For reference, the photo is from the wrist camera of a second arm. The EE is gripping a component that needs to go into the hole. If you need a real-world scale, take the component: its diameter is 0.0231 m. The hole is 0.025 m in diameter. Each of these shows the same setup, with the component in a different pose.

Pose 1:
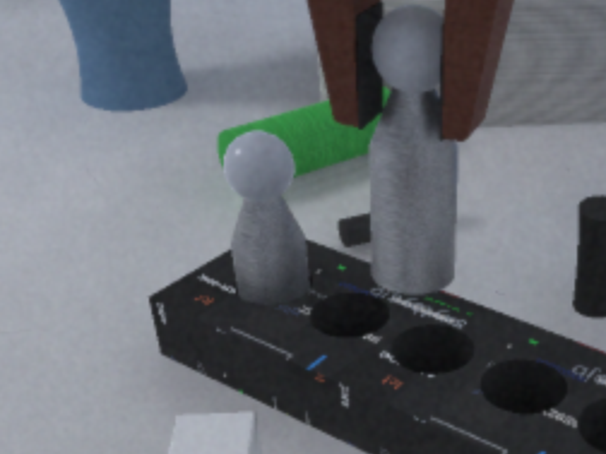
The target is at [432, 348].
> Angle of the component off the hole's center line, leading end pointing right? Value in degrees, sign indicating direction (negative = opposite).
-1.2
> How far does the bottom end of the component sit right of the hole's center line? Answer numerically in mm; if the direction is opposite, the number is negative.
-5
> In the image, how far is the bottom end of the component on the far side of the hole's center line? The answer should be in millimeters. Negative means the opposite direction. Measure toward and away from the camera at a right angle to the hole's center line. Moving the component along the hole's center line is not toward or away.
-1
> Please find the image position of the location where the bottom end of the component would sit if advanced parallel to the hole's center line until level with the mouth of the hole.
[415, 350]

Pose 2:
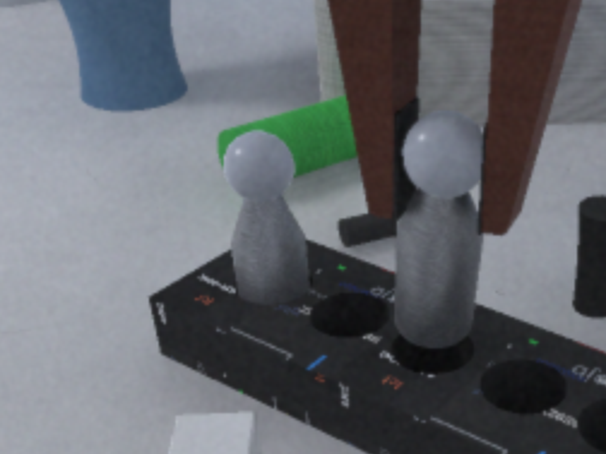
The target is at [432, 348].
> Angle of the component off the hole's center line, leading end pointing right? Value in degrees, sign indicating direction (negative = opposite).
-3.0
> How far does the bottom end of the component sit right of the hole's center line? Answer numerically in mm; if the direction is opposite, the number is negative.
0
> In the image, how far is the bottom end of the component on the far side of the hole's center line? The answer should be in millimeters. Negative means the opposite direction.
+2
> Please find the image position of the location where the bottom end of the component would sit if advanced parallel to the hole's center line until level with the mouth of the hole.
[433, 344]

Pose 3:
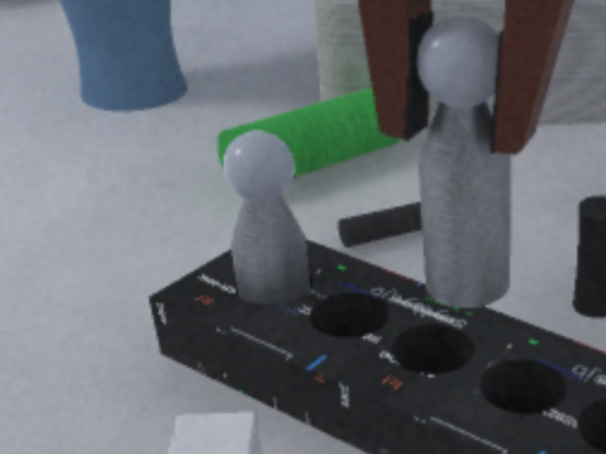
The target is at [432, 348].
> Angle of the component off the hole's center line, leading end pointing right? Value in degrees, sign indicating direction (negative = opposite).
+2.3
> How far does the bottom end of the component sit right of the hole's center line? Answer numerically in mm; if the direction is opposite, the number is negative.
+10
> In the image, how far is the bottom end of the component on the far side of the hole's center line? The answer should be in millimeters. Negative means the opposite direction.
-9
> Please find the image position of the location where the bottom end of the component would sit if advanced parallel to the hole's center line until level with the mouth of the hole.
[466, 367]

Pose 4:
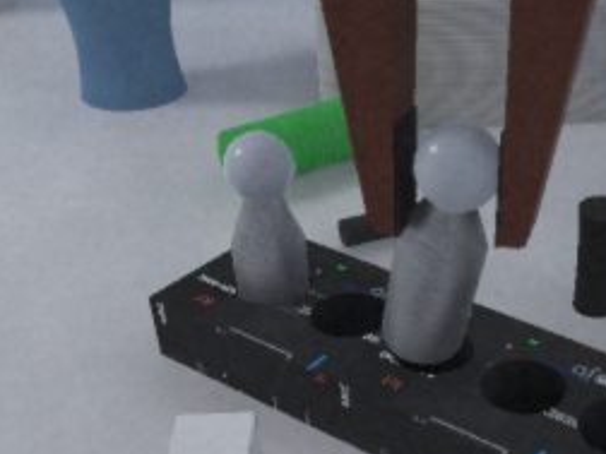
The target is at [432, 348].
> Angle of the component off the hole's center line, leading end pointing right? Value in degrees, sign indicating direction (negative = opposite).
-8.3
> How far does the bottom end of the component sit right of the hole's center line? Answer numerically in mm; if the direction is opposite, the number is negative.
-3
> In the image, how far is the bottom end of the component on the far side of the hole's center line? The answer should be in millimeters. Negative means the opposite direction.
-10
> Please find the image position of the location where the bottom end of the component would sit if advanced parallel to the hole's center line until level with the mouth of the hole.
[423, 368]

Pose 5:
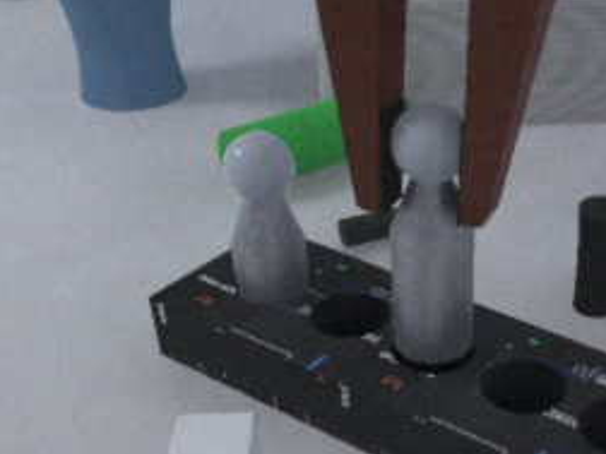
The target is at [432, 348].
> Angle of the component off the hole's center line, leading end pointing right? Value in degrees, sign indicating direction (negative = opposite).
+0.2
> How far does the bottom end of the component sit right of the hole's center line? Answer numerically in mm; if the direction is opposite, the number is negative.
0
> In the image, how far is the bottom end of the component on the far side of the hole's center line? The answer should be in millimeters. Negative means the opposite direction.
-1
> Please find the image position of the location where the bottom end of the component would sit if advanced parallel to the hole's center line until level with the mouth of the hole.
[433, 349]
